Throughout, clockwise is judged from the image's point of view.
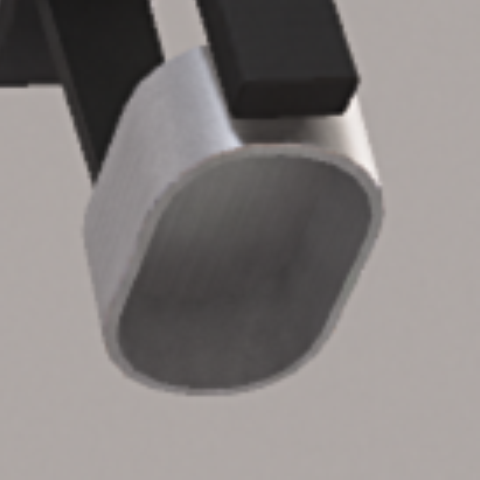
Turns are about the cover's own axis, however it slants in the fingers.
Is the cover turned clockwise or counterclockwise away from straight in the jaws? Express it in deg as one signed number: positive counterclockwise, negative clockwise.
-5
